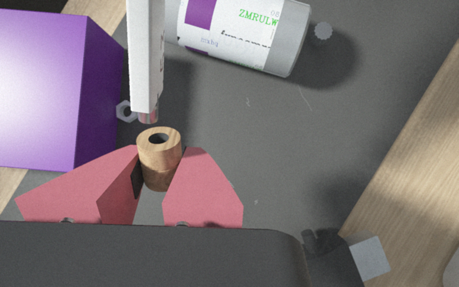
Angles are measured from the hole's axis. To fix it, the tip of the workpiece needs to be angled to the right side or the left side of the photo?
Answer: It needs to be angled to the right side.
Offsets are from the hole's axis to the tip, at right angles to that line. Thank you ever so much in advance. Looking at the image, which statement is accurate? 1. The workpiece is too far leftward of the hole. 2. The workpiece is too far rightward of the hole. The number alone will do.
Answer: 1
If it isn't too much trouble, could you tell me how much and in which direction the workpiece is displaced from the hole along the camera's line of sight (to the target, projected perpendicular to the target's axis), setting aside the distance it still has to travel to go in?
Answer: 2 mm toward the camera
